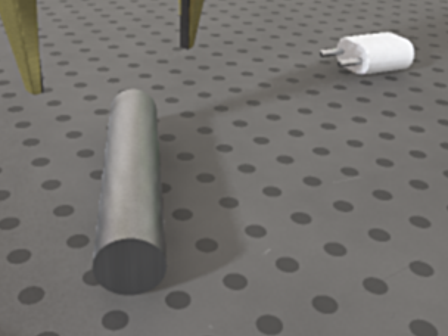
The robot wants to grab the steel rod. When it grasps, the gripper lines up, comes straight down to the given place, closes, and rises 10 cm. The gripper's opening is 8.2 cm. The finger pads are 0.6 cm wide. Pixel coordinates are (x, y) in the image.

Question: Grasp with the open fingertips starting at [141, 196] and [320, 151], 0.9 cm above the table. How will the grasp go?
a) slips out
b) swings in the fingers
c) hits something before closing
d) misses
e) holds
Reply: c
